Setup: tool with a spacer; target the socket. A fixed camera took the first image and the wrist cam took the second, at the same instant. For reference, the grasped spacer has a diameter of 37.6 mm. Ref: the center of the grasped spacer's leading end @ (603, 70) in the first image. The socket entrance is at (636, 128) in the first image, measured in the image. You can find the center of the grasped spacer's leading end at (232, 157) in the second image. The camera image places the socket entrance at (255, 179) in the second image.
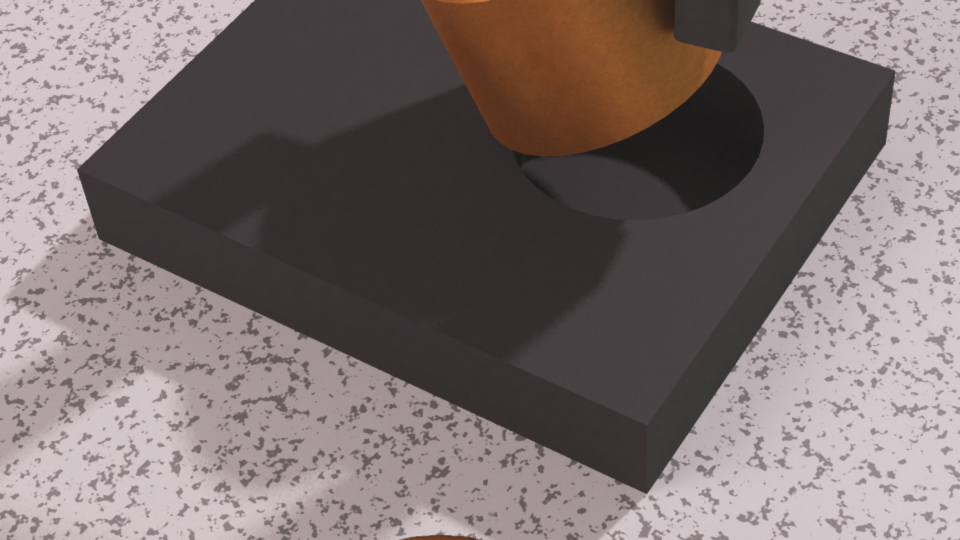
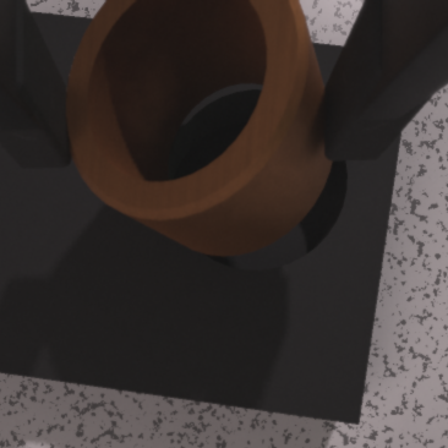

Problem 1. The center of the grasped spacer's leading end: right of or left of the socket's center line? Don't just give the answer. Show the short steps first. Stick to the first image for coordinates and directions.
Lower end at (603, 70), socket at (636, 128)
Gap along the axis ≈ 8.9 mm
Pushed straight in, it lands at (604, 115)
Its miss has a component of 31.5 px left
Scale that way ≈ 6.69 px/mm
Offset = 31.5 / 6.69 = 4.7 mm
So: Left
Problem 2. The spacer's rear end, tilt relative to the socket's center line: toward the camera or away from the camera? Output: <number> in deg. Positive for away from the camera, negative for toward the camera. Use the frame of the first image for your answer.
+8
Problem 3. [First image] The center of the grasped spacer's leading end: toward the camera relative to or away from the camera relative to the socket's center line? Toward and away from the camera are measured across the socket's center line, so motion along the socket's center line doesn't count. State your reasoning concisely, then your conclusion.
The first image: lower end at (603, 70), socket at (636, 128)
The second image: lower end at (232, 157), socket at (255, 179)
Let g be the gap along the axis, d the offset away from the first image's camera, and s the offset to the right in the first image
s ≈ -4.7 mm
In the first image it looks 8.5 mm out along the axis: 0.72 g + 0.69 d + 0.01 s = 8.5
In the second image it looks -5.5 mm across the axis (right is positive): -0.63 d + 0.77 s = -5.5
Solving: g = 9.0 mm, d = 3.0 mm
So: Away
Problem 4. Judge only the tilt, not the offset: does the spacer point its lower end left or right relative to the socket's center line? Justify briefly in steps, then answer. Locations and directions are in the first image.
Lower end at (603, 70)
10 mm back along its center line: (577, 17)
If it were straight, that would be at (602, 18)
The difference has a component of 24.5 px left
At about 6.98 px/mm, that's 24.5 / 6.98 = 3.5 mm
Its rear end leans asin(3.5 / 10) = 20° that way, so its lower end points right
So: Right
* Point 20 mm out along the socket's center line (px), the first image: (635, 25)
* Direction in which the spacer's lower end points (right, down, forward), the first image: [0.41, 0.71, 0.57]
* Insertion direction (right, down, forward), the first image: [0.07, 0.67, 0.74]
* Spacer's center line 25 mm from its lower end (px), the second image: (179, 93)
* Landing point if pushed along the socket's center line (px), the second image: (229, 175)
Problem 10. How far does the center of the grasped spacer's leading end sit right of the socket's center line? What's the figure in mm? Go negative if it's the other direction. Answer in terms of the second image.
-5.5
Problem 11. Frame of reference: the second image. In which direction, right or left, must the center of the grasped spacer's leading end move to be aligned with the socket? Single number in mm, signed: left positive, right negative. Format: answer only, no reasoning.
-5.5
